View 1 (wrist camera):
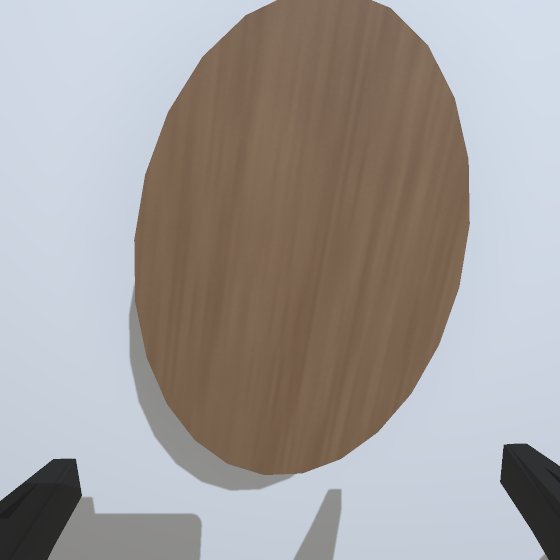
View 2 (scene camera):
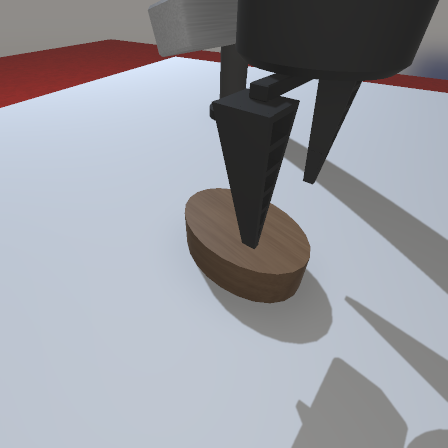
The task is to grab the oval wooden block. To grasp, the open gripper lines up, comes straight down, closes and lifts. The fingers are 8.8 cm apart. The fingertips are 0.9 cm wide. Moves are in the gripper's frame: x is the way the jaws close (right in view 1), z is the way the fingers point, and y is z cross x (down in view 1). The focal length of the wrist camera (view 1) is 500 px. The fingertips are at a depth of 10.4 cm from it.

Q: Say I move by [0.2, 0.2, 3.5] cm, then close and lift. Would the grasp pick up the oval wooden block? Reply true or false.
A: false

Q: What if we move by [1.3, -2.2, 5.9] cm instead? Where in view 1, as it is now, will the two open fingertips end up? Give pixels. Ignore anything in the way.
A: [183, 292] and [466, 282]

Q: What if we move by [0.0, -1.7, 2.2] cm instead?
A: [103, 356] and [468, 343]

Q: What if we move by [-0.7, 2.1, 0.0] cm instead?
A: [61, 558] and [462, 546]

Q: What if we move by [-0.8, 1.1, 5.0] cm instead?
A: [120, 405] and [403, 396]
